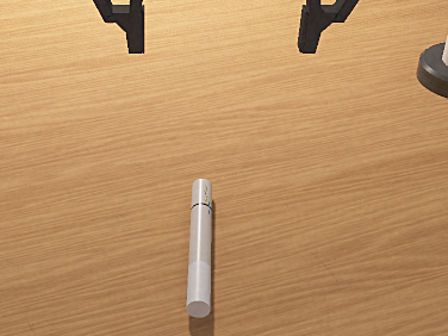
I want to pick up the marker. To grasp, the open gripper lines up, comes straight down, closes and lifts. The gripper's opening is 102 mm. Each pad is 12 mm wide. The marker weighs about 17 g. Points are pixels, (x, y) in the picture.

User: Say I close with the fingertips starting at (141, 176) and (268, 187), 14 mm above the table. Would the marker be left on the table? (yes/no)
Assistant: yes
